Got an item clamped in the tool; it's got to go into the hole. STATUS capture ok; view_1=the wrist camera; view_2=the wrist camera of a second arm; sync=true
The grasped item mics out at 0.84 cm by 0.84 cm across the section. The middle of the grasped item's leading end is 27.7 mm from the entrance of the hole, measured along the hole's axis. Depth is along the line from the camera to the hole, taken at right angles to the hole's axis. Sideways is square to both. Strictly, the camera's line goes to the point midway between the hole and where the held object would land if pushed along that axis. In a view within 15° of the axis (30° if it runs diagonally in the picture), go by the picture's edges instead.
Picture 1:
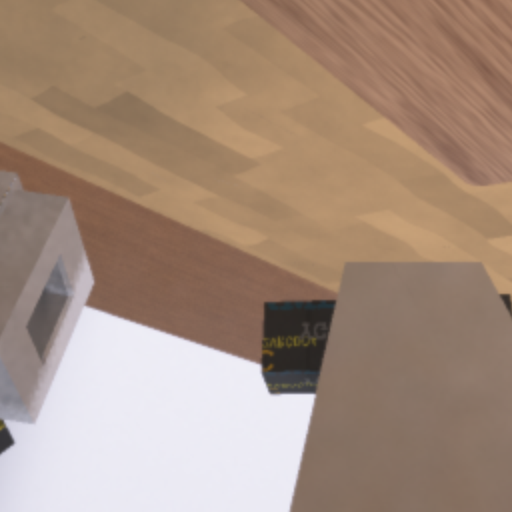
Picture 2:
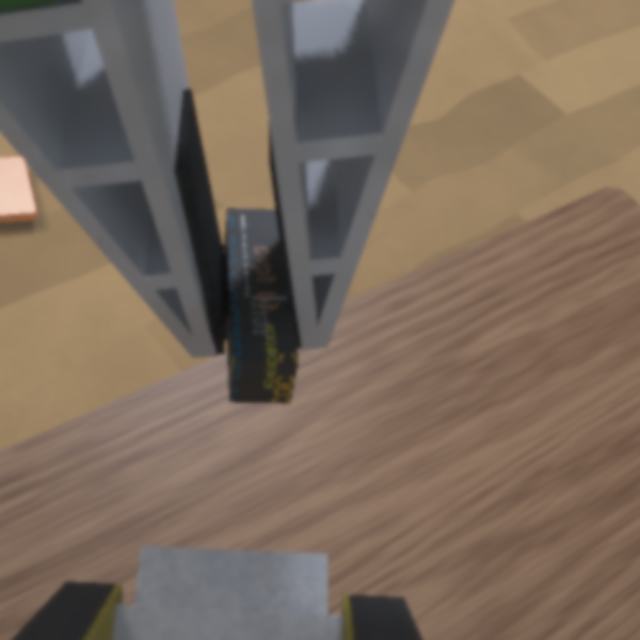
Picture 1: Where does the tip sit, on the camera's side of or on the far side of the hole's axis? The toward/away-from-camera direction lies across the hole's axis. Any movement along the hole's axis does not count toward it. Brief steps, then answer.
Picture 1: tip at (267, 348), hole at (51, 309)
Picture 2: tip at (263, 383), hole at (238, 582)
Let g be the gap along the axis, d the offset away from picture 1's camera, and s the offset downward in picture 1
s ≈ 0.7 mm
In picture 1 it looks 26.4 mm out along the axis: 0.94 g + 0.35 d = 26.4
In picture 2 it looks 1.5 mm across the axis (right is positive): 0.93 d + 0.37 s = 1.5
Solving: g = 27.6 mm, d = 1.3 mm
=> Far side

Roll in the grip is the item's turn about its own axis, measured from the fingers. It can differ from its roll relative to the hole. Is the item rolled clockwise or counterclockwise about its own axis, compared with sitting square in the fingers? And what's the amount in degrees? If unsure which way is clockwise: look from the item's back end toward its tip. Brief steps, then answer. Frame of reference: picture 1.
Across its tip, its midline runs from (265, 383) to (268, 315)
Square in the fingers, that would run from (264, 380) to (269, 318)
So it's rolled about 12° counterclockwise
=> Counterclockwise, 12°

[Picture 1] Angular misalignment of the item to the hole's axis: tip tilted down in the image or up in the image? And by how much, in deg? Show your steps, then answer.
Tip at (267, 348)
10 mm back along its center line: (346, 346)
If it were straight, that would be at (346, 360)
The difference has a component of 14.5 px up in the image
At about 8.71 px/mm, that's 14.5 / 8.71 = 1.7 mm
Its back end leans asin(1.7 / 10) = 10° that way, so its tip points down in the image
=> Down, 10°

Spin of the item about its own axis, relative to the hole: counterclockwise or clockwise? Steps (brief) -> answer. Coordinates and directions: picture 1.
Across its tip, its midline runs from (265, 383) to (268, 315)
Matched to the hole, that would run from (264, 382) to (269, 317)
So it's rolled about 7° counterclockwise
=> Counterclockwise
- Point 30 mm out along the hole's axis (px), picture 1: (285, 345)
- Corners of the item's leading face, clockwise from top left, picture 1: (264, 302), (272, 327), (269, 394), (260, 372)
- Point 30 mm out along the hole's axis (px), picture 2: (252, 368)
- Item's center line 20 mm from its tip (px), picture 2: (255, 278)
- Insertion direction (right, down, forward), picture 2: [-0.08, 0.87, -0.49]
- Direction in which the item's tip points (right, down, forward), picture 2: [0.01, 0.79, -0.61]
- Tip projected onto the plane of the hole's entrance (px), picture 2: (251, 583)
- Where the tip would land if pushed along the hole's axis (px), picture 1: (54, 315)

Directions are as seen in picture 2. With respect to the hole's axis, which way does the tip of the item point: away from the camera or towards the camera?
Towards

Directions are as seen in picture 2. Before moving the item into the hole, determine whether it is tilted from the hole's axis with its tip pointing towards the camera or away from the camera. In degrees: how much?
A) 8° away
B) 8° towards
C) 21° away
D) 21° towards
B

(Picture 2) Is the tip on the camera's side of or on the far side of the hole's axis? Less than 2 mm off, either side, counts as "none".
none
